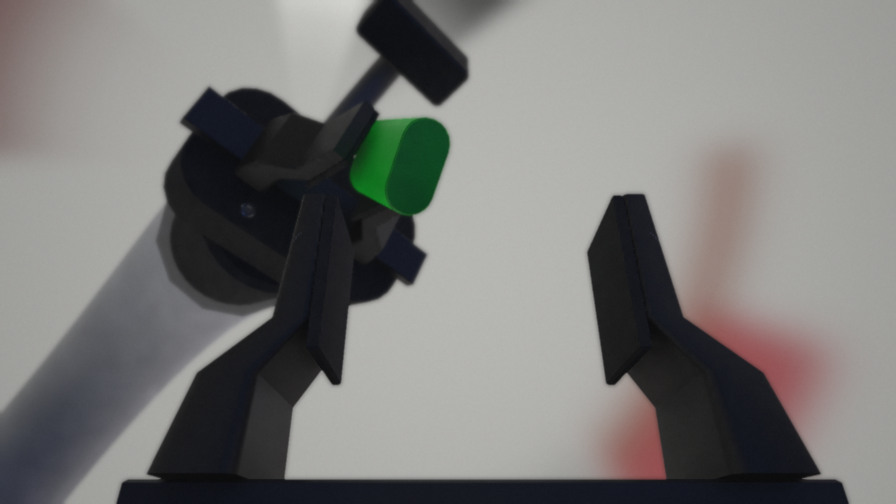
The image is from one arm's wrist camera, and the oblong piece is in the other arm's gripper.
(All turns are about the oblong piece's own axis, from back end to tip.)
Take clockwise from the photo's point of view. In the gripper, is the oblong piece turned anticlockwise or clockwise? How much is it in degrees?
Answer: 19.2 degrees anticlockwise
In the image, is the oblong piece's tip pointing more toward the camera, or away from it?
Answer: Toward
